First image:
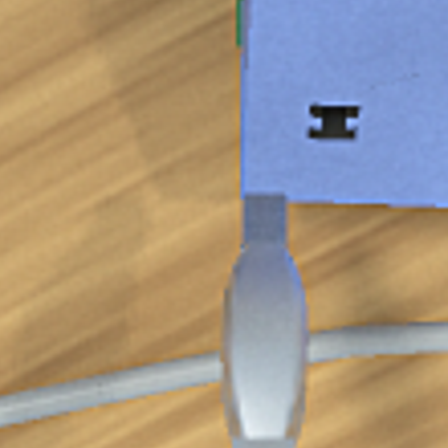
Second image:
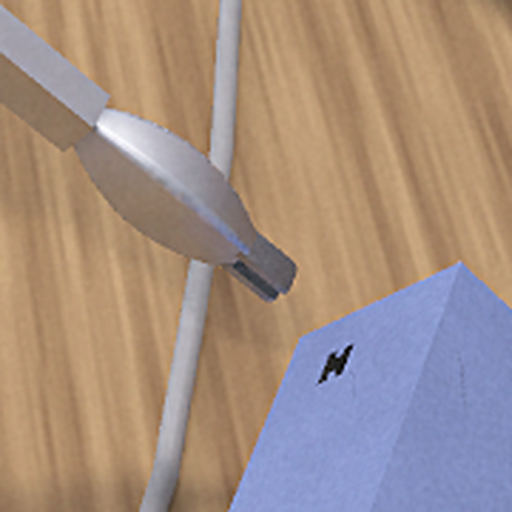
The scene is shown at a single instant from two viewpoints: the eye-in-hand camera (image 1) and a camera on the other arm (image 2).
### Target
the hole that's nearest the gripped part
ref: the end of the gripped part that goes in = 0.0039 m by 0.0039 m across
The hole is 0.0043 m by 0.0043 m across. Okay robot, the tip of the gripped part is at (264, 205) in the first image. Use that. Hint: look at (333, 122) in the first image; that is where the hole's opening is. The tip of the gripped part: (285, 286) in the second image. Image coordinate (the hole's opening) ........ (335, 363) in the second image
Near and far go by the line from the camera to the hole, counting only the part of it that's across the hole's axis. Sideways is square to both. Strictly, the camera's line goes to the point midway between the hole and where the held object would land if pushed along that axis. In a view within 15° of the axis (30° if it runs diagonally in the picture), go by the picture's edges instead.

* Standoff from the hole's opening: 7.9 mm
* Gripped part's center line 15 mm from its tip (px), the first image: (264, 342)
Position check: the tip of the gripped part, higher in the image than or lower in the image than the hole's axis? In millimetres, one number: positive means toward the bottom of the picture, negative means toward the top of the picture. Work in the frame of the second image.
-3.0
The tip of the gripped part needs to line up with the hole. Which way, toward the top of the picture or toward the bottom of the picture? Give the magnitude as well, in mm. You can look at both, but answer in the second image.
3.0 mm down
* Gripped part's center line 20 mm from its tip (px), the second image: (137, 166)
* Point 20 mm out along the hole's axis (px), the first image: (341, 291)
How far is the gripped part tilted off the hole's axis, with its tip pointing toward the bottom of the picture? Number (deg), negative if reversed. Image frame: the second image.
-1
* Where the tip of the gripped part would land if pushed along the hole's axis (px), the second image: (336, 329)
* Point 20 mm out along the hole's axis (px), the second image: (195, 247)
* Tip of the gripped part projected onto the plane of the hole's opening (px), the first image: (264, 142)
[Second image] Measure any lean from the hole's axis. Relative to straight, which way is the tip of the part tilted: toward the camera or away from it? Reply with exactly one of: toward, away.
toward
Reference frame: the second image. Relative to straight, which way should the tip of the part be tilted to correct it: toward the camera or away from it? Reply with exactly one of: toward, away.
away
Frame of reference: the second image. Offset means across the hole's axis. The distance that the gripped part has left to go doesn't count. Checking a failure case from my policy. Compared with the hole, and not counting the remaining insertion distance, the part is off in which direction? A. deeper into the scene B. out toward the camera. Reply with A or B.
A
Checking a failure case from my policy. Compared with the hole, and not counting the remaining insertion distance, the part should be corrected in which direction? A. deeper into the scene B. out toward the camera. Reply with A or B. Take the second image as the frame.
B
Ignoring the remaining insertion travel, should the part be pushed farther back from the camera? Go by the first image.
No.
